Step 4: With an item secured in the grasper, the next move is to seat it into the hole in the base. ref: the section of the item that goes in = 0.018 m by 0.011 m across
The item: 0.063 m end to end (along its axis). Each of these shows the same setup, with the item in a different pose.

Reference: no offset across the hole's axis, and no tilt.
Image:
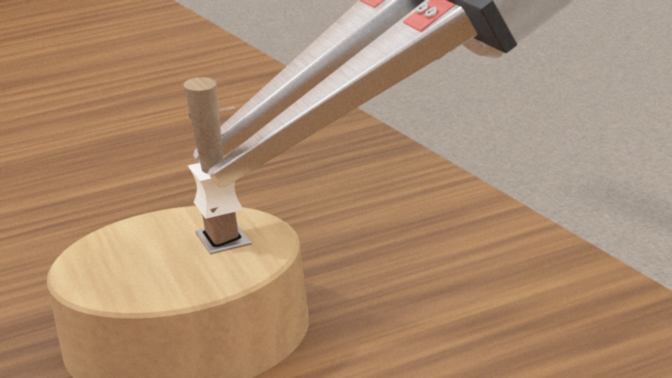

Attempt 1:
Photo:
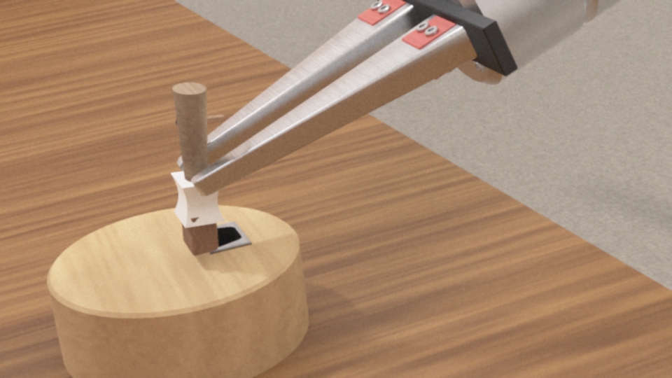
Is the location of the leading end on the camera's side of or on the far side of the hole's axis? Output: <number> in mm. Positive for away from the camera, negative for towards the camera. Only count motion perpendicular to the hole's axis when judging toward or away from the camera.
-15.3

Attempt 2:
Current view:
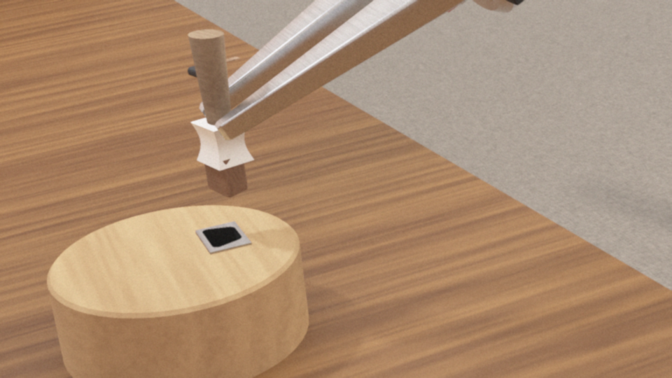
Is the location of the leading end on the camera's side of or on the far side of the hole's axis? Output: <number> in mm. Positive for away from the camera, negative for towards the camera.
1.3

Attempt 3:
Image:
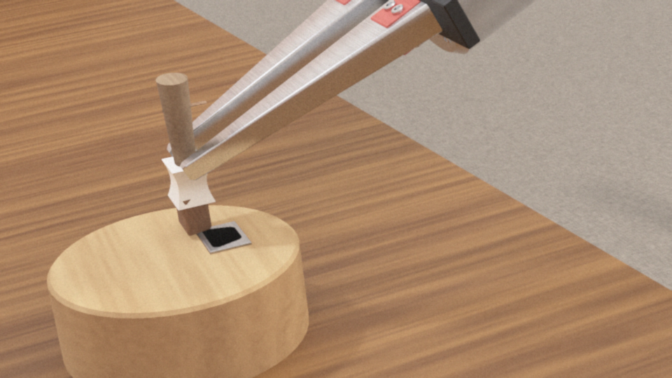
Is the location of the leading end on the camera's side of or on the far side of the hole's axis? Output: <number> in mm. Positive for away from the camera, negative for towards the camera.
13.5

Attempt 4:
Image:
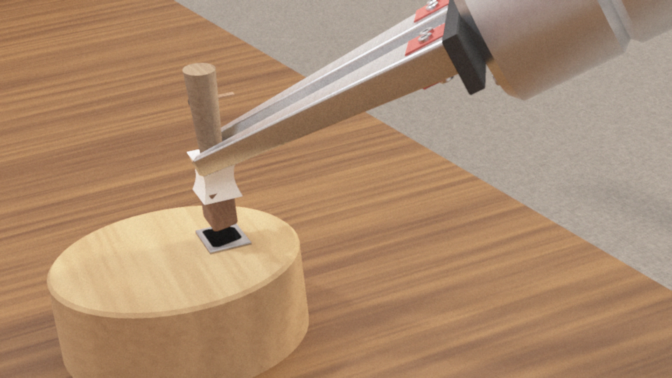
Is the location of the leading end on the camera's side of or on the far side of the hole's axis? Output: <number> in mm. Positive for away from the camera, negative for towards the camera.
-0.8

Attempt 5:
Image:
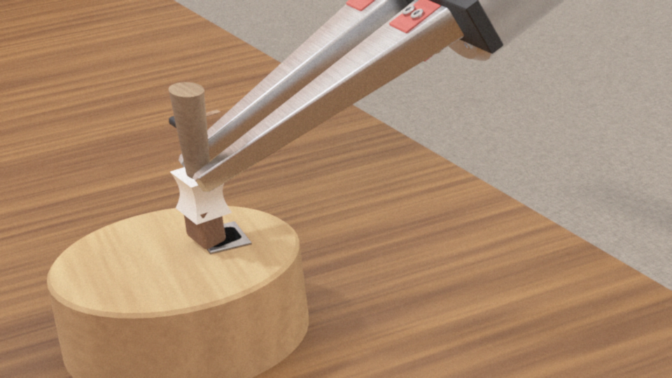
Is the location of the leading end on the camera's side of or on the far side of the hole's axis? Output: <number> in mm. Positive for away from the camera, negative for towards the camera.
-3.0

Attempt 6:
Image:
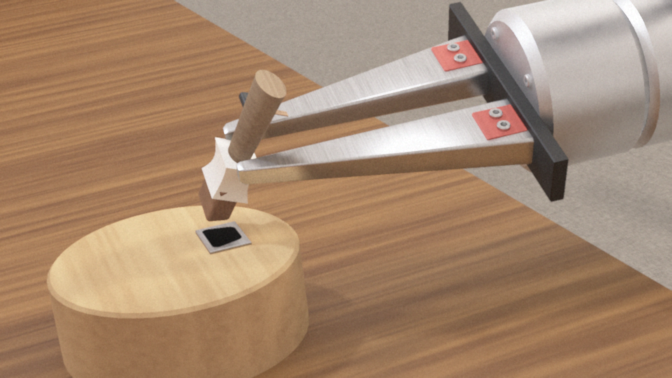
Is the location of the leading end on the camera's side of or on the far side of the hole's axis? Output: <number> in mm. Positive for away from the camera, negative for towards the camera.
9.8

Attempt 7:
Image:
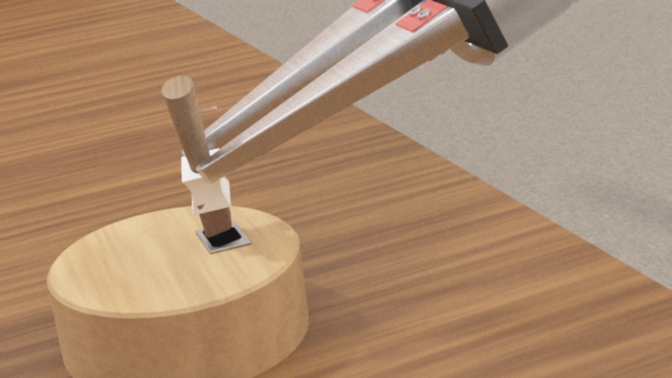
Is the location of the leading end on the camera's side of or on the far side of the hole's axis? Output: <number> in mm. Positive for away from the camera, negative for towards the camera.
4.3
